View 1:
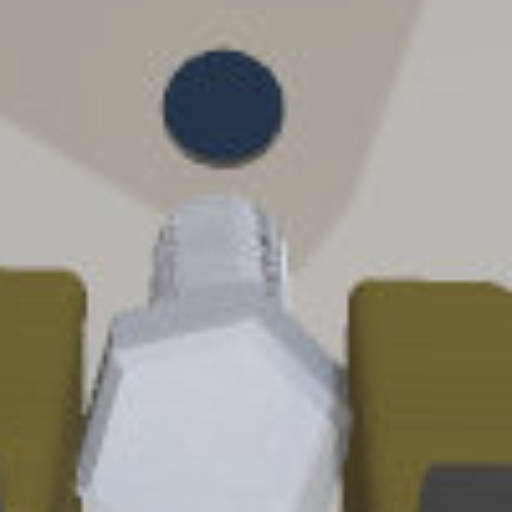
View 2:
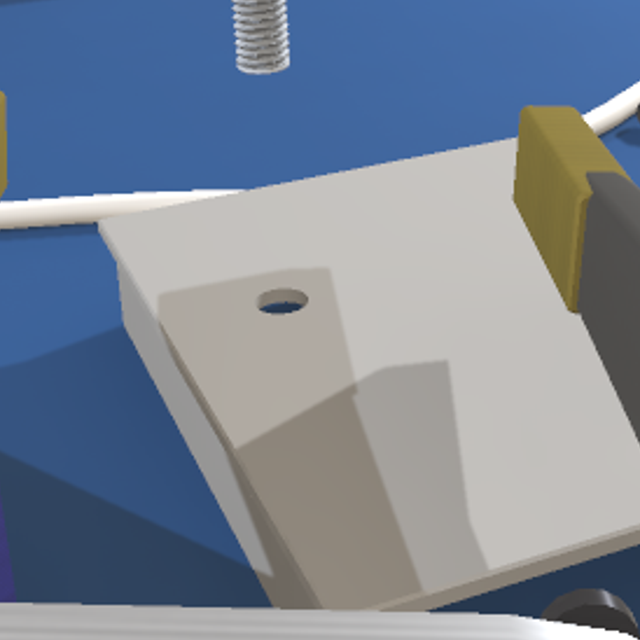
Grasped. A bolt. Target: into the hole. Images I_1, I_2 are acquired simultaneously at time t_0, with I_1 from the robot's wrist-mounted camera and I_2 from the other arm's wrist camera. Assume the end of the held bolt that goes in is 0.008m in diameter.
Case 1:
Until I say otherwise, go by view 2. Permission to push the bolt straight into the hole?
Yes. It's lined up and straight, so push it straight in.
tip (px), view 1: [219, 258]
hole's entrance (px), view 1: [223, 109]
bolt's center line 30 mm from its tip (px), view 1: [214, 418]
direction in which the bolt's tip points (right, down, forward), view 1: [-0.01, -0.26, 0.96]
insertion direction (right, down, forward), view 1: [-0.01, -0.26, 0.96]
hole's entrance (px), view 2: [281, 301]
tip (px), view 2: [263, 66]
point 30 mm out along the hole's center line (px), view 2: [268, 117]
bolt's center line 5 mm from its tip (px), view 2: [261, 33]
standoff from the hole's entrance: 37.8 mm
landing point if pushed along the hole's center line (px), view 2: [280, 301]
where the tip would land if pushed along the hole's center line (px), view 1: [223, 107]
